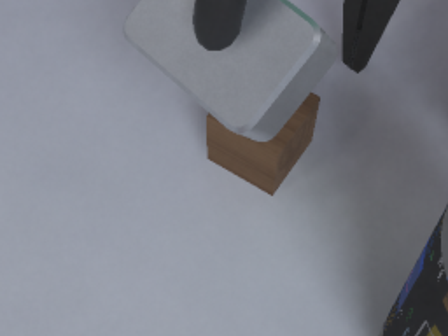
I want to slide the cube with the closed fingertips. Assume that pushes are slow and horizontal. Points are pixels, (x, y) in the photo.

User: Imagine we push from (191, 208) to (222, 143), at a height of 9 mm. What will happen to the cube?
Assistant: It slides, and turns clockwise by about 15° (seen from above).
